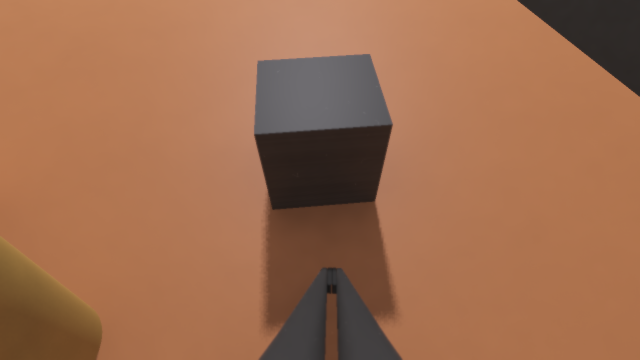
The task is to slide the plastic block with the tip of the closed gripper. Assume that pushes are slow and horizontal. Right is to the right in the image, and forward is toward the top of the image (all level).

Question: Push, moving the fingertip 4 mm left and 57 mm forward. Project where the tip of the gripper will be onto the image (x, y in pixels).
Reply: (322, 174)

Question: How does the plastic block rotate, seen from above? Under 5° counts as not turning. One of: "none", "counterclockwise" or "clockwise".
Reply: none
